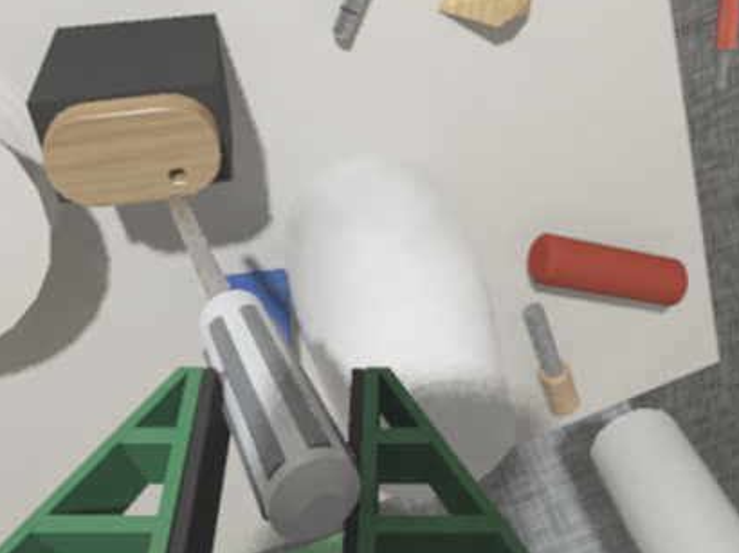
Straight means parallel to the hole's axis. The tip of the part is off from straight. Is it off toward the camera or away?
away
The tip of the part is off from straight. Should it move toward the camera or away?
toward
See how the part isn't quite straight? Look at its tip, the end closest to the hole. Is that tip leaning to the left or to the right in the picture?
Left
